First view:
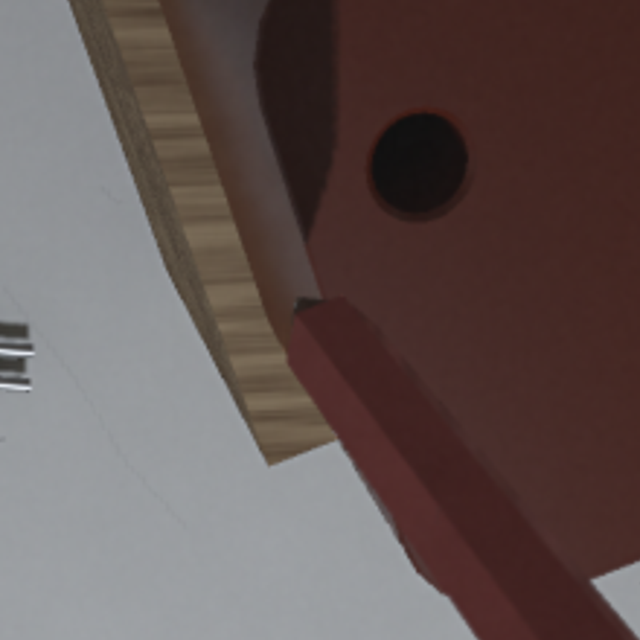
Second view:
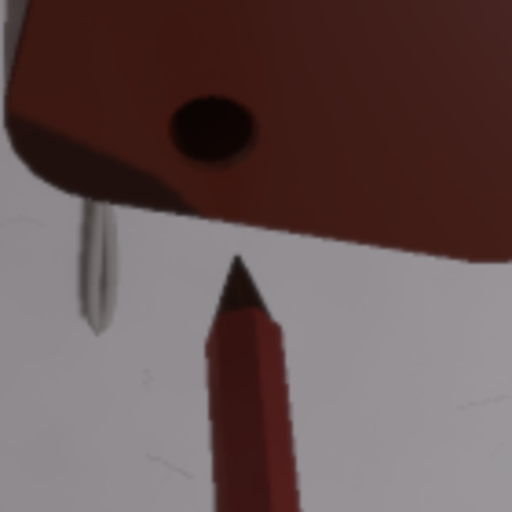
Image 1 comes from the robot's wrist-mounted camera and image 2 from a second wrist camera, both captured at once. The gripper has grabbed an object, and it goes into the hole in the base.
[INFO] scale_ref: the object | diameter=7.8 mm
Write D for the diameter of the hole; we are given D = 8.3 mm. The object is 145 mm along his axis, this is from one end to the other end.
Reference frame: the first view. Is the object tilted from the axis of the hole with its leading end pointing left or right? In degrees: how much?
0 deg
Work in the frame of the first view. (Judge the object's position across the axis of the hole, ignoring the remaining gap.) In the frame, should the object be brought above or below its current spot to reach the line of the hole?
Above
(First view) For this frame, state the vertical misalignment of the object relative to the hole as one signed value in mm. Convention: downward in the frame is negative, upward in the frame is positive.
-10.0 mm
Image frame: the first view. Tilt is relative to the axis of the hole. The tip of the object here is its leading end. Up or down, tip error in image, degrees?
Down 2°
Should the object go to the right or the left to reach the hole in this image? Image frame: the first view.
The right
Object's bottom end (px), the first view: [299, 301]
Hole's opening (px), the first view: [421, 165]
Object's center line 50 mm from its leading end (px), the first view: [464, 519]
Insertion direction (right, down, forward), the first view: [-0.21, -0.53, 0.82]
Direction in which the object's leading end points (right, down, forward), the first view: [-0.22, -0.50, 0.84]
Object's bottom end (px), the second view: [237, 257]
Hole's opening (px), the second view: [211, 133]
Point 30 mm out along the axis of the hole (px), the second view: [236, 347]
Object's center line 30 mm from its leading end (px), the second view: [254, 470]
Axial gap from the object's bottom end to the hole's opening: 2.3 mm
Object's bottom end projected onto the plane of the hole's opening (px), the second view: [235, 242]
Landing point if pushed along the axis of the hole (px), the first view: [293, 292]
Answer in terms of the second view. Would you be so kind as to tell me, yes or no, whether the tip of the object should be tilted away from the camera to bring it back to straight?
No
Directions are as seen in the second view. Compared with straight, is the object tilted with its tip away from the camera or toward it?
It's tilted with its tip away from the camera.
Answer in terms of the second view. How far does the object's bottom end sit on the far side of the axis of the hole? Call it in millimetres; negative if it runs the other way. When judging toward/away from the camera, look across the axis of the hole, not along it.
14.7
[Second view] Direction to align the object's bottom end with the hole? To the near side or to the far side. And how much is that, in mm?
Near side, 14.7 mm
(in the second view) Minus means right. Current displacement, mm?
-1.1 mm
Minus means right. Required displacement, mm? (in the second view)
1.1 mm
